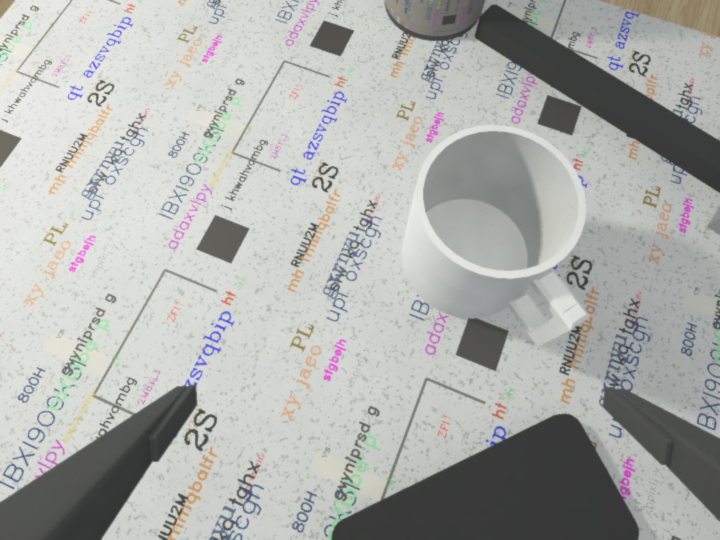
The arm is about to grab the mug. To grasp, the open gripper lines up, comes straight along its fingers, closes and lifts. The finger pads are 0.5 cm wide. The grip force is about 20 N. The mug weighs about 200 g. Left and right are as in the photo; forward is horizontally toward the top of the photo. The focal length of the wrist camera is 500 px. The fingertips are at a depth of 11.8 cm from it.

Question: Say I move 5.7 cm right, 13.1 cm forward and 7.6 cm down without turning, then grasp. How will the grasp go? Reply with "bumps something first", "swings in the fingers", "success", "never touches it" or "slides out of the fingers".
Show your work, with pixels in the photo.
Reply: Open fingertips: [398, 118] and [605, 120]
Their height above the table: 9.5 cm
Way in: clear.
Between the pads: nothing. They close 1.7 cm short of it.
Answer: never touches it
